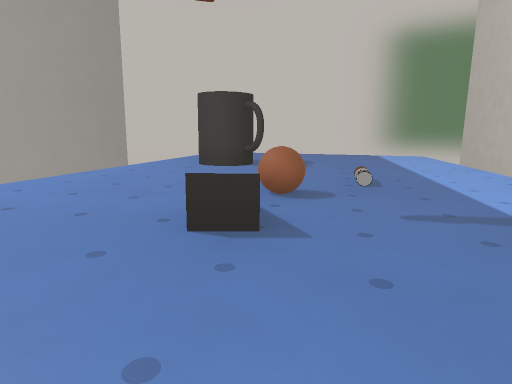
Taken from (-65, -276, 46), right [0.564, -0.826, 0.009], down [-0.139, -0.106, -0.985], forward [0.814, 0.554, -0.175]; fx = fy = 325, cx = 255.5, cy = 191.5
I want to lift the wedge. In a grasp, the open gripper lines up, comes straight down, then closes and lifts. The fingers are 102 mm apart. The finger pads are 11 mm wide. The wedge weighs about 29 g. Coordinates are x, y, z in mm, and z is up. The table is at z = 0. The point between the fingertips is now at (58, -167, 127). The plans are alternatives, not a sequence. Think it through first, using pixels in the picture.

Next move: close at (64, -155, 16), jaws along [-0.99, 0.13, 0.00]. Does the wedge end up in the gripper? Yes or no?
Open fingertips: (113, 203) and (265, 180)
Their height above the table: 16 mm
Way in: clear.
The fingers overlap it by 8 mm from their tips.
They meet a corner or a slope.
That's too steep for friction to hold.
Answer: No

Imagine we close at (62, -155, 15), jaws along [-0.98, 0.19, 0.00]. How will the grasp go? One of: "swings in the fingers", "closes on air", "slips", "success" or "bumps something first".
Open fingertips: (107, 205) and (268, 182)
Their height above the table: 15 mm
Way in: clear.
The fingers overlap it by 9 mm from their tips.
They meet a corner or a slope.
That's too steep for friction to hold.
Answer: slips
